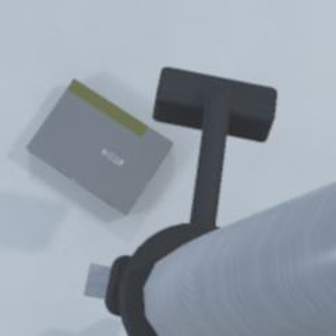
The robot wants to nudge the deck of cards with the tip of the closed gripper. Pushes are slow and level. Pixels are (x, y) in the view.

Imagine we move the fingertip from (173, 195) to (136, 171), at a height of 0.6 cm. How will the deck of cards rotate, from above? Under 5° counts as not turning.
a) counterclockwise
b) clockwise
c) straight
c
